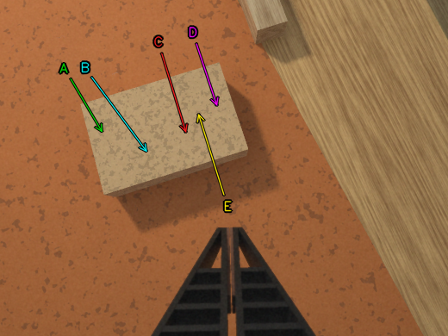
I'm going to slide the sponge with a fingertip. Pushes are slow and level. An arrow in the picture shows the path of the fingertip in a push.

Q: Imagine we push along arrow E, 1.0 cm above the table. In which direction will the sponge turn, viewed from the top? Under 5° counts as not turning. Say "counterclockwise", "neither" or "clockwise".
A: counterclockwise
